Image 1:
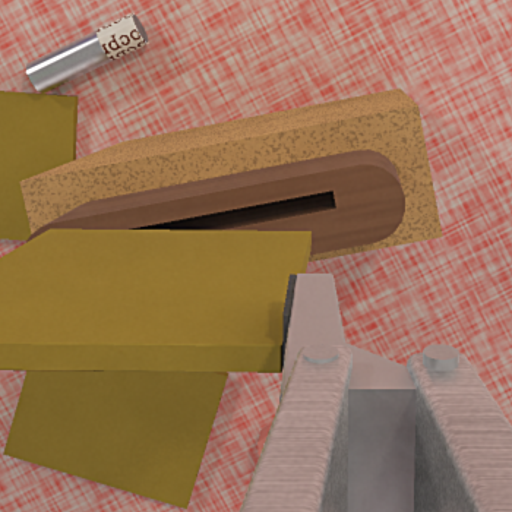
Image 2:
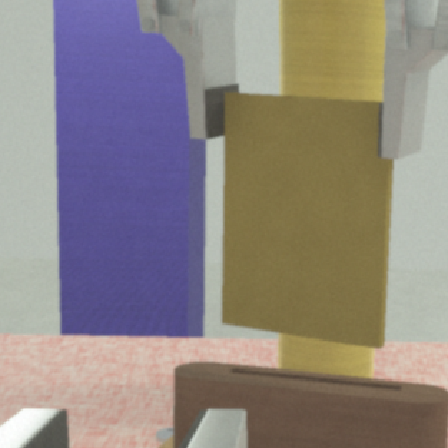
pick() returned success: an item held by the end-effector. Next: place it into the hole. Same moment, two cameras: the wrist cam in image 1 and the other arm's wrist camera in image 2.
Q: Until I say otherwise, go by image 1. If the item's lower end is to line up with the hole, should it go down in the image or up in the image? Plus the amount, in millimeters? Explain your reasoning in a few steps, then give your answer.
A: Leading end at (180, 238), hole at (214, 222)
Gap along the axis ≈ 16.1 mm
Pushed straight in, it lands at (192, 225)
Its miss has a component of 3.6 px down in the image
Scale that way ≈ 3.75 px/mm
Offset = 3.6 / 3.75 = 1.0 mm
=> up, 1.0 mm
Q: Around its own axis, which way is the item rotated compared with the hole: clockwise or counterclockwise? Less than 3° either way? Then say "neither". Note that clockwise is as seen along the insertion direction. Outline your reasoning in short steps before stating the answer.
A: Across its leading end, its midline runs from (50, 237) to (311, 239)
Matched to the hole, that would run from (53, 262) to (308, 214)
So it's rolled about 11° clockwise
=> clockwise
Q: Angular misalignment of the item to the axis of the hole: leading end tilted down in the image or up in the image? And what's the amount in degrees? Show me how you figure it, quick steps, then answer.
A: Leading end at (180, 238)
50 mm back along its center line: (128, 294)
If it were straight, that would be at (128, 294)
The difference has a component of 0.0 px down in the image
At about 5.16 px/mm, that's 0.0 / 5.16 = 0.0 mm
Its rear end leans asin(0.0 / 50) = 0° that way
=> 0°
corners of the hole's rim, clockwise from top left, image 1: (93, 236), (333, 190), (336, 208), (96, 253)
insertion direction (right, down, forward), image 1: [0.00, -0.10, 1.00]
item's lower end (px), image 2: (300, 334)
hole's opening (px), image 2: (314, 379)
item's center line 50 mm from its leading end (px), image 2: (305, 198)
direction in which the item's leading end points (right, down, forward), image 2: [-0.05, 0.98, 0.20]
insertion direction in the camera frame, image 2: [-0.05, 0.98, 0.20]
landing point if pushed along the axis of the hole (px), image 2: (299, 377)
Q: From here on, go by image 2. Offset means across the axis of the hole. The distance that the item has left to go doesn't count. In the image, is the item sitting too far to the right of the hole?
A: No
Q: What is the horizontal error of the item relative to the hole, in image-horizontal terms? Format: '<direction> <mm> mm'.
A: left 5.6 mm
